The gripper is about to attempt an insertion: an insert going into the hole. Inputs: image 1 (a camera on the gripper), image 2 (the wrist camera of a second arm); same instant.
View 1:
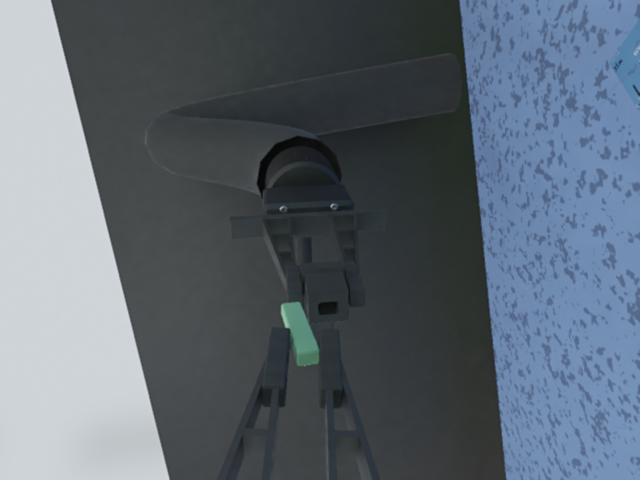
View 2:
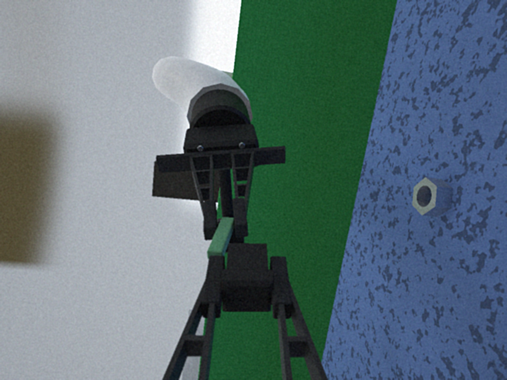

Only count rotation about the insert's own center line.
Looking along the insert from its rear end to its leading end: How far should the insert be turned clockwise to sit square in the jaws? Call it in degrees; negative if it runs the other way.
1
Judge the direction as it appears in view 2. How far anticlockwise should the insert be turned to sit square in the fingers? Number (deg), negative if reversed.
1
